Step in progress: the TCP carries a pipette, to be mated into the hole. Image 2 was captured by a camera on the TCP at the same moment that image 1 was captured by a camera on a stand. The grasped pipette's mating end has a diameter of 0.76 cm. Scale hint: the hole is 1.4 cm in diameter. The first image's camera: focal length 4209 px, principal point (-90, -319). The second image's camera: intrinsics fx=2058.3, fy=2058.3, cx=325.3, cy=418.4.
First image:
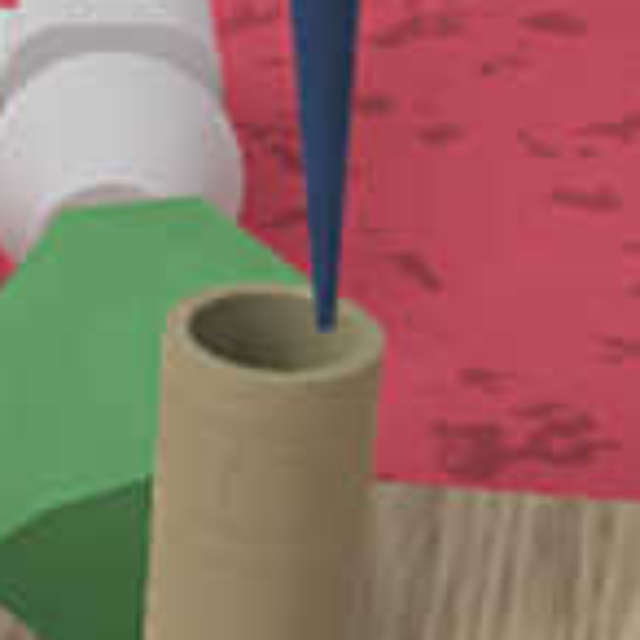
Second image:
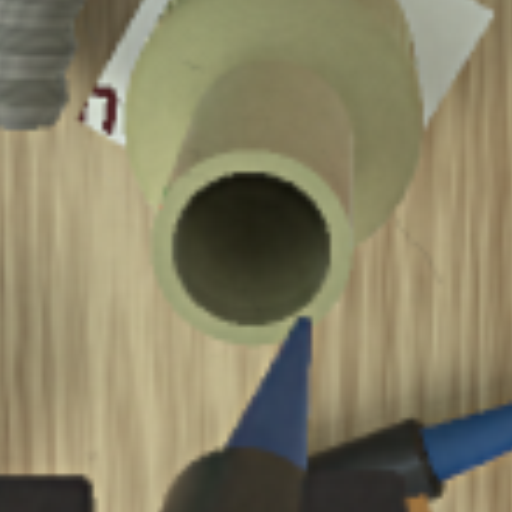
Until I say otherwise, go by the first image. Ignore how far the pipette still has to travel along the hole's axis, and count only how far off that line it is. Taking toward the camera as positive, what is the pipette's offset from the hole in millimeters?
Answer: 6.0 mm

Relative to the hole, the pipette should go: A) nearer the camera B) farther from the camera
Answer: B

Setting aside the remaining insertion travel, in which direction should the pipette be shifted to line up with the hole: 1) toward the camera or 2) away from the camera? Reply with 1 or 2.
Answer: 2

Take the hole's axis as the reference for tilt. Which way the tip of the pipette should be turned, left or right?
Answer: It should be turned to the left.

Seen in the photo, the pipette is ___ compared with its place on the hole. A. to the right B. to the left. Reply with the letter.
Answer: A

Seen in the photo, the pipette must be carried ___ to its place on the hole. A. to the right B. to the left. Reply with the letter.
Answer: B
